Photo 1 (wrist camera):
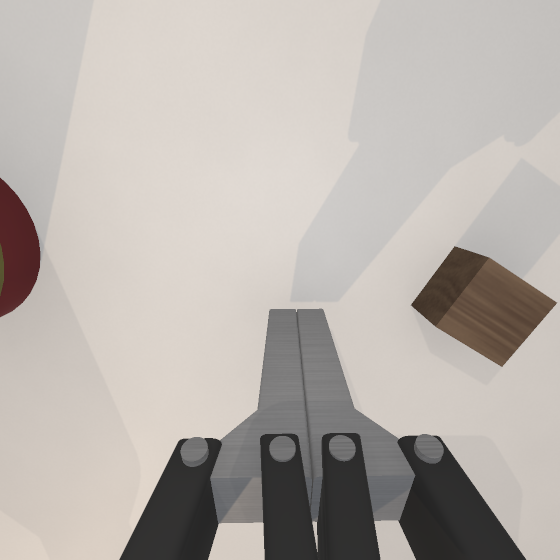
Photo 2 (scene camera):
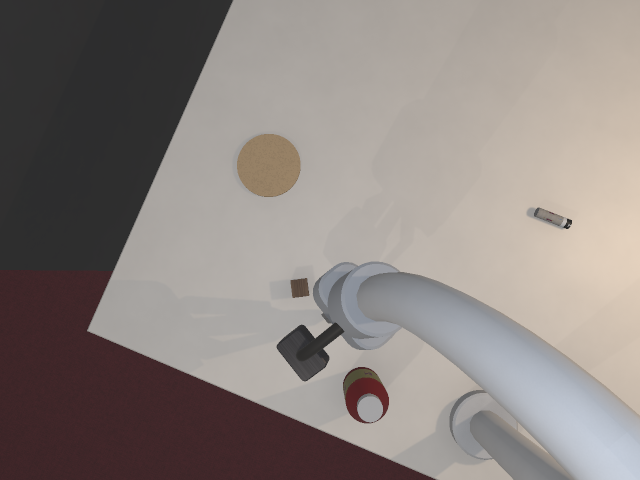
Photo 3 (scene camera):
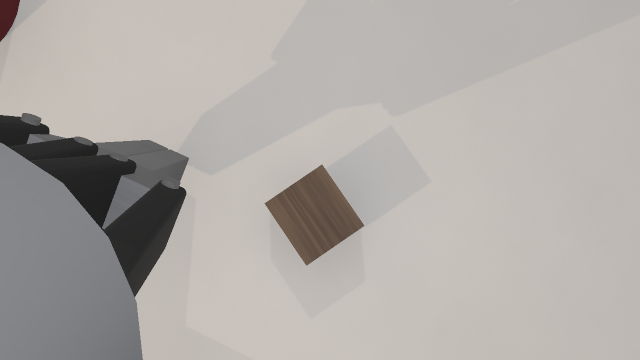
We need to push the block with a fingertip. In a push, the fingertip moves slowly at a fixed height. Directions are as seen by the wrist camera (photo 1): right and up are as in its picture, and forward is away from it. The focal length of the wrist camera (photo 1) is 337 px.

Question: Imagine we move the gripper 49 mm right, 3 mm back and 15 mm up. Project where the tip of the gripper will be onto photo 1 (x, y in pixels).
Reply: [462, 279]

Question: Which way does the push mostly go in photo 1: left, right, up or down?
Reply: right

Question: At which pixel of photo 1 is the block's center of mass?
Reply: [477, 304]

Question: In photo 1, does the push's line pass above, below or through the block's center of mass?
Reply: Above it

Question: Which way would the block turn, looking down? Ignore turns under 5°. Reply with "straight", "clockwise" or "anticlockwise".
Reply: clockwise
